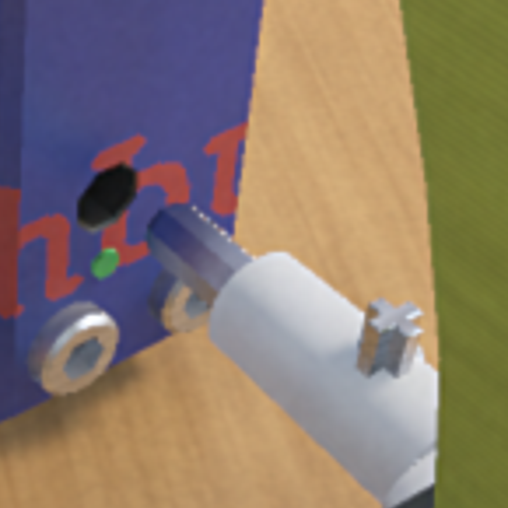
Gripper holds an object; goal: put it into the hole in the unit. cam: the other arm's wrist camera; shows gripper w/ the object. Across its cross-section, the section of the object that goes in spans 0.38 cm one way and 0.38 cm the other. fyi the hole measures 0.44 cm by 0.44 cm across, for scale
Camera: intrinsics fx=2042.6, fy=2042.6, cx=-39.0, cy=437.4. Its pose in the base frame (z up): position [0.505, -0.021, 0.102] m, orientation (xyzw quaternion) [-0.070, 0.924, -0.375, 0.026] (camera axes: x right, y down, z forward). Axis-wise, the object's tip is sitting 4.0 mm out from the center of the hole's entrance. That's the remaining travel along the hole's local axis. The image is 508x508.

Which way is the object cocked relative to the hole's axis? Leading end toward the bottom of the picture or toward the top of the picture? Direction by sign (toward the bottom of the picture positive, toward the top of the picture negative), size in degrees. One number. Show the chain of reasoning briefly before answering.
Leading end at x=164, y=223
20 mm back along its center line: x=390, y=420
If it were straight, that would be at x=393, y=410
The difference has a component of 9.8 px toward the bottom of the picture
At about 18.01 px/mm, that's 9.8 / 18.01 = 0.5 mm
Its tail end leans asin(0.5 / 20) = 1° that way, so its leading end points toward the top of the picture
Final answer: -1
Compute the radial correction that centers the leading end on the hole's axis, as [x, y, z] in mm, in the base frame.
[0.9, 0.9, 0.0]
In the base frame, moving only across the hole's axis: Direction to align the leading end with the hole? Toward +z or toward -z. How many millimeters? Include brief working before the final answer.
Move toward the bottom of the picture ≈ 1.0 mm, along [0.55, 0.54, -0.64]
Move further from the camera ≈ -0.8 mm, along [-0.45, -0.45, -0.77]
z: 1.0 × -0.64 + -0.8 × -0.77 = 0.0 mm
Final answer: 0.0 mm
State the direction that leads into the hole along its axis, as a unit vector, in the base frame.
[0.70, -0.71, 0.00]
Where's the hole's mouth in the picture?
x=107, y=197
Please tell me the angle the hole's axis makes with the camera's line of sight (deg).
54°
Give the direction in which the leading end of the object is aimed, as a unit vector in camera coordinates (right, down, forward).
[-0.58, -0.61, 0.54]
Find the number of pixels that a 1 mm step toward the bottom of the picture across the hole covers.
16.2
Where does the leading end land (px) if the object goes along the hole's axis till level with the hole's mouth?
x=123, y=190
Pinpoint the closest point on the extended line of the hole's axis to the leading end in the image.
x=148, y=231
